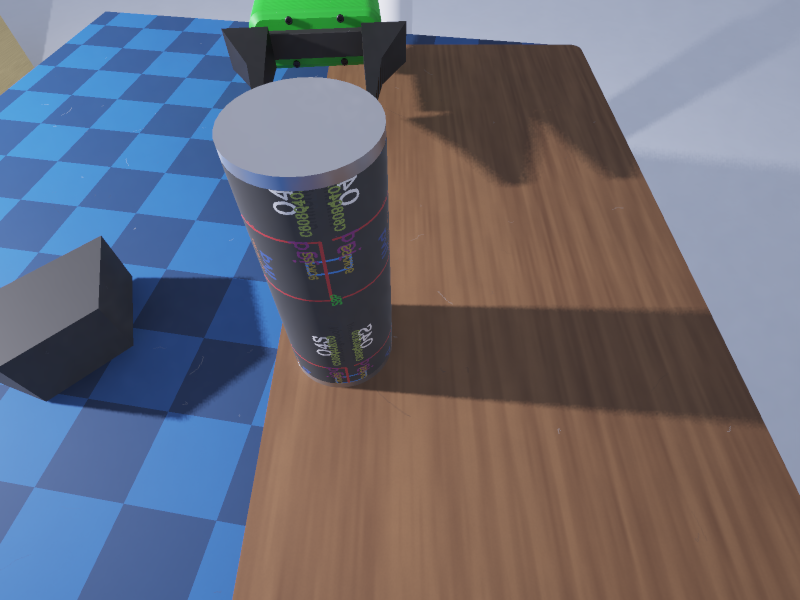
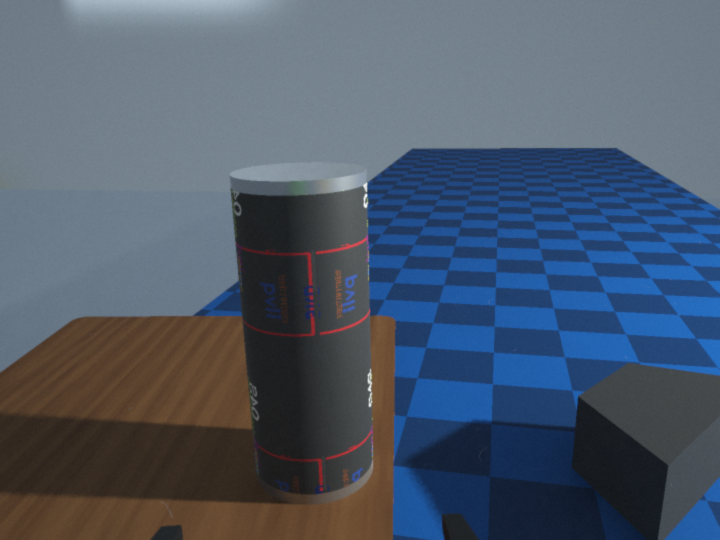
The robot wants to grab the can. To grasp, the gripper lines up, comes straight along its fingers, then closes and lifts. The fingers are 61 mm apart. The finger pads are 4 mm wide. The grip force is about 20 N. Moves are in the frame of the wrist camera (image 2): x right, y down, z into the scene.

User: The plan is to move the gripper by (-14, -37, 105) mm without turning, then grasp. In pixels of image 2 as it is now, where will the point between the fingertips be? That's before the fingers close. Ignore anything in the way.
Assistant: (299, 326)

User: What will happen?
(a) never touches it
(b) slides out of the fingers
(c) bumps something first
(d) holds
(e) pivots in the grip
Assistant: d

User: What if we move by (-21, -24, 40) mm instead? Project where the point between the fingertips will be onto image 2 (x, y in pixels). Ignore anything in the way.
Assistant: (252, 390)

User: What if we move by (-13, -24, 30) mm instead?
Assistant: (274, 397)
